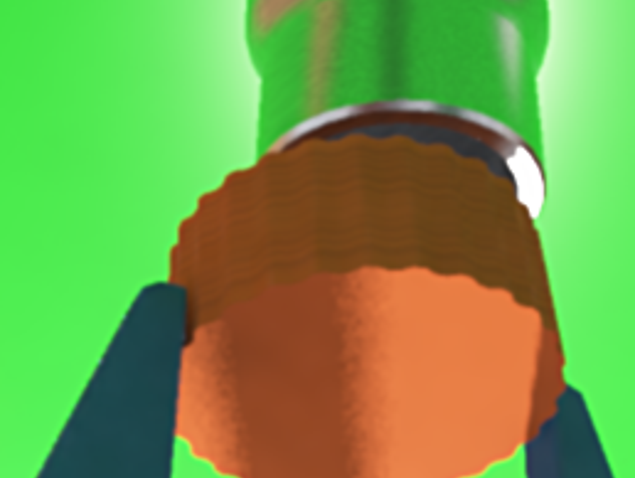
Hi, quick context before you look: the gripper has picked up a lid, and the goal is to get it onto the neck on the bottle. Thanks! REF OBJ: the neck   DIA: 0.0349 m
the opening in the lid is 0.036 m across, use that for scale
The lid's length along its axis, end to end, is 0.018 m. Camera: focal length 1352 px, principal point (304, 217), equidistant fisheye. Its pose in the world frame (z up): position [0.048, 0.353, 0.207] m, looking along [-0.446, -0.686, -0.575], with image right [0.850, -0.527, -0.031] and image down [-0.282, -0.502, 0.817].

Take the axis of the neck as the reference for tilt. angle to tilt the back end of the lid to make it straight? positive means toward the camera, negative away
-8°
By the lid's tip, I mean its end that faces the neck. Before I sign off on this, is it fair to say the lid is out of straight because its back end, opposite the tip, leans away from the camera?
No
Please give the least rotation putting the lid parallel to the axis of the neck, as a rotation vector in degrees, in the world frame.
[4, -8, 0]
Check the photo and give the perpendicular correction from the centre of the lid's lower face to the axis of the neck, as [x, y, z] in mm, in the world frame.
[3.2, -4.9, 0.0]
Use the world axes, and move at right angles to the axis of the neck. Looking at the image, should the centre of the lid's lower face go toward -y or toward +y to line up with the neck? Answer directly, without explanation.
-y
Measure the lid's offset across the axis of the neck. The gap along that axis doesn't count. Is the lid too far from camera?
No
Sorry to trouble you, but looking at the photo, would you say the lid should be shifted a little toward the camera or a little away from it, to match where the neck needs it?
away
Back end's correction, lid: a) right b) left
b
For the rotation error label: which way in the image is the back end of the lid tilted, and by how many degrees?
Right, 5°
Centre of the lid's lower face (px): (355, 270)
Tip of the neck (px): (400, 199)
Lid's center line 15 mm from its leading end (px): (365, 378)
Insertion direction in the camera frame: [0.03, -0.82, 0.58]
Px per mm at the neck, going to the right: 8.4
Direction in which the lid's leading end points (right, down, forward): [-0.04, -0.73, 0.68]
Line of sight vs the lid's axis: 50°
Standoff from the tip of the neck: 11.7 mm
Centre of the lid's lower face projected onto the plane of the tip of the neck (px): (356, 186)
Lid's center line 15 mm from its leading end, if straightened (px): (354, 388)
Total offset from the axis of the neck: 5.8 mm
